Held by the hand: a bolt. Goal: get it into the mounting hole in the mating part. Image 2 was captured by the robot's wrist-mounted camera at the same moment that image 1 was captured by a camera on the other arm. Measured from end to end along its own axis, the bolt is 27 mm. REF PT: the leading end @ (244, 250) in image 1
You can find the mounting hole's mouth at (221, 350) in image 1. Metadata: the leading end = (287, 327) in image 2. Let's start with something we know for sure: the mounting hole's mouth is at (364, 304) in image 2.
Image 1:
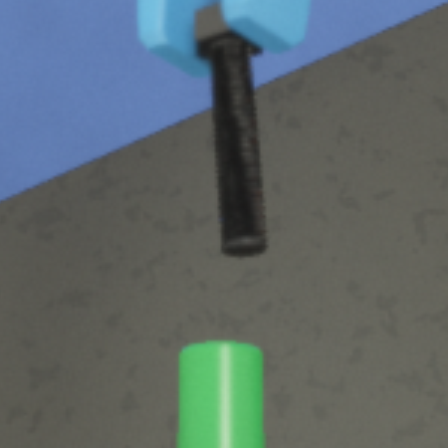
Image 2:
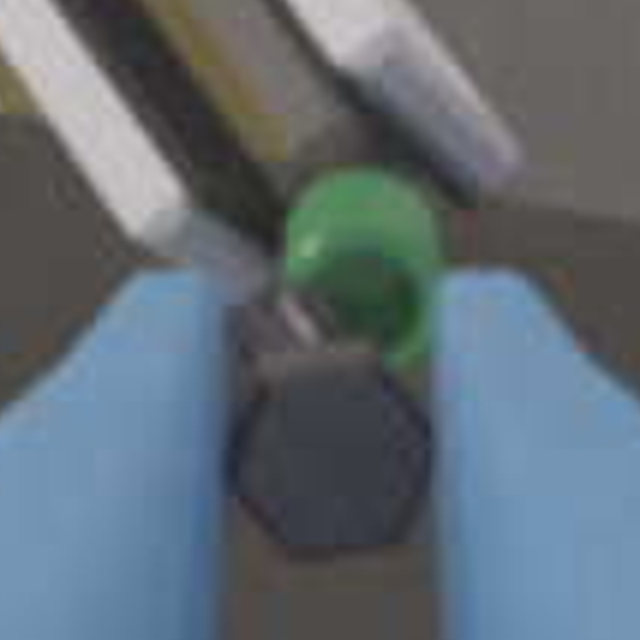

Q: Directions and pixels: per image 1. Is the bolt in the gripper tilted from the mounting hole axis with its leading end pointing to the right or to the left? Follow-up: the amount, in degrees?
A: right, 4 deg
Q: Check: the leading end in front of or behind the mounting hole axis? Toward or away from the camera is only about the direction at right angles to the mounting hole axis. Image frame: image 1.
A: in front
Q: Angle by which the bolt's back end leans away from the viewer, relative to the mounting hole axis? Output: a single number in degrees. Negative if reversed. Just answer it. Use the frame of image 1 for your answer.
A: 3
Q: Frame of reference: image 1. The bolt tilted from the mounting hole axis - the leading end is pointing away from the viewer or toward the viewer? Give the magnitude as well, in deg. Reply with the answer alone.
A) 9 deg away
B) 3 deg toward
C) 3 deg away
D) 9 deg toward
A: B
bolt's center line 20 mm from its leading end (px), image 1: (231, 71)
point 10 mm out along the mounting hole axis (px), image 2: (366, 345)
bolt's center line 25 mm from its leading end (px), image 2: (329, 451)
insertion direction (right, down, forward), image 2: [0.00, -0.22, 0.98]
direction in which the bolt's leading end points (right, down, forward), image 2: [-0.08, -0.22, 0.97]
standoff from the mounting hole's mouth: 9 mm
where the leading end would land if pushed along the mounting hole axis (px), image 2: (289, 290)
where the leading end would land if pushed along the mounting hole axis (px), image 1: (245, 343)
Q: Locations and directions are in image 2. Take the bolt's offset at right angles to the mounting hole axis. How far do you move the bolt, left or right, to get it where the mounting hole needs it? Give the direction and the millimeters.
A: 4 mm right
